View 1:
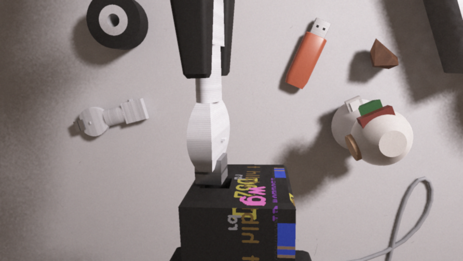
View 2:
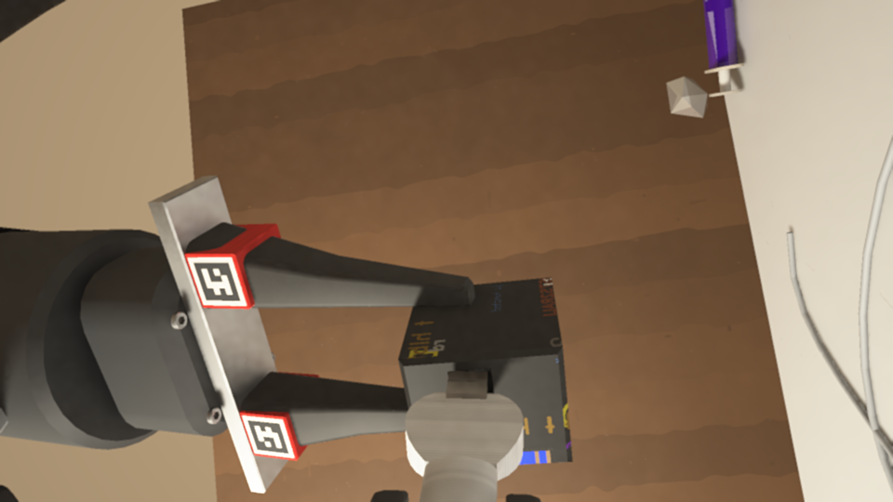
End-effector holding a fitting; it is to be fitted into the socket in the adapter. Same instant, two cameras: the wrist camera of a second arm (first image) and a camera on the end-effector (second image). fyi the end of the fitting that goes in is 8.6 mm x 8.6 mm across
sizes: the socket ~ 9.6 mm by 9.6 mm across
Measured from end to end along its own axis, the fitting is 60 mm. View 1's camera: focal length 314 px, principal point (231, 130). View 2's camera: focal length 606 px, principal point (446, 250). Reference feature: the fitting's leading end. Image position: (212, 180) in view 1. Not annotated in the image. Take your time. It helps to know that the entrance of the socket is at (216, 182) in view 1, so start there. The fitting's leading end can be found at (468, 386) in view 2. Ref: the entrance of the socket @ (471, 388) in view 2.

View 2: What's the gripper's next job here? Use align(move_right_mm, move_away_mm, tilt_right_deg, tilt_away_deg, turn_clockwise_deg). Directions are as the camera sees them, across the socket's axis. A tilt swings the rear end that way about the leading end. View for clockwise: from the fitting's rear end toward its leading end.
align(0.7, 1.2, 0, 0, -6)

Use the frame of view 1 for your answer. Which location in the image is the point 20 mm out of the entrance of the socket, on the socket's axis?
(214, 123)

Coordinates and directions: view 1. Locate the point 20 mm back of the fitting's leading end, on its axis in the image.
(210, 120)

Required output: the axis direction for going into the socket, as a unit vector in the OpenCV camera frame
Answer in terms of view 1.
[0.03, 0.98, 0.20]

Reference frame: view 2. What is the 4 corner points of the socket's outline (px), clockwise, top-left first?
(448, 372), (490, 369), (495, 403), (454, 406)

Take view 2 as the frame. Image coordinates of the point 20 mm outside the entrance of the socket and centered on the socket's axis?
(467, 448)

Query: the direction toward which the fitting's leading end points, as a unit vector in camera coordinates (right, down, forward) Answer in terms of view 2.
[0.09, -0.41, 0.91]

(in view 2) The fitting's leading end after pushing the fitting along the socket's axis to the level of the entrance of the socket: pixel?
(469, 383)

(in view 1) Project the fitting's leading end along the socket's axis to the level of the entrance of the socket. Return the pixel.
(212, 183)

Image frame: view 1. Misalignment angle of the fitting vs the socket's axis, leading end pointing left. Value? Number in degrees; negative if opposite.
0.3
